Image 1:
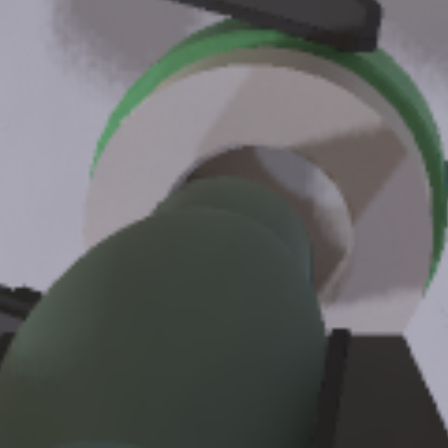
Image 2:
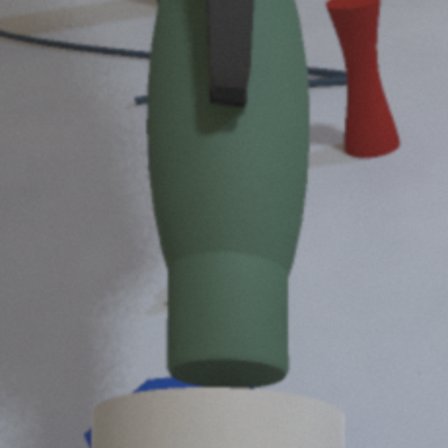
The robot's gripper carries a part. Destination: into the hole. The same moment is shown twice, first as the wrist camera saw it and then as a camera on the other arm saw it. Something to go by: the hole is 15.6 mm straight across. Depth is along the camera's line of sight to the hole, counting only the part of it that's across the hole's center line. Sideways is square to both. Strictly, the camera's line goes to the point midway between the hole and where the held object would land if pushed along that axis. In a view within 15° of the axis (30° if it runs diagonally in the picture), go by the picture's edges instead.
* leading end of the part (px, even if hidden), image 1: (227, 259)

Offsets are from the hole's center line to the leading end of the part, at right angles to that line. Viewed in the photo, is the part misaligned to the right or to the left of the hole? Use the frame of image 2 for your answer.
Right
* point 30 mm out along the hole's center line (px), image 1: (219, 349)

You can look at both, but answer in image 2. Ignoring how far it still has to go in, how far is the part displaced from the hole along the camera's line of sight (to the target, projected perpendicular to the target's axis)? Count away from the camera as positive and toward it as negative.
-2 mm
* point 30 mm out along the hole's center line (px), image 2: (223, 182)
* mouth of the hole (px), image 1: (259, 238)
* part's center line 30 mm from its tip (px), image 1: (176, 380)
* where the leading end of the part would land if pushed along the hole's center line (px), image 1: (233, 245)
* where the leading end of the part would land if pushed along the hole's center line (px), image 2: (228, 413)
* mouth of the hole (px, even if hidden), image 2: (222, 417)
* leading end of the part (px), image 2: (228, 375)
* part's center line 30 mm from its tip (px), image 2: (229, 139)
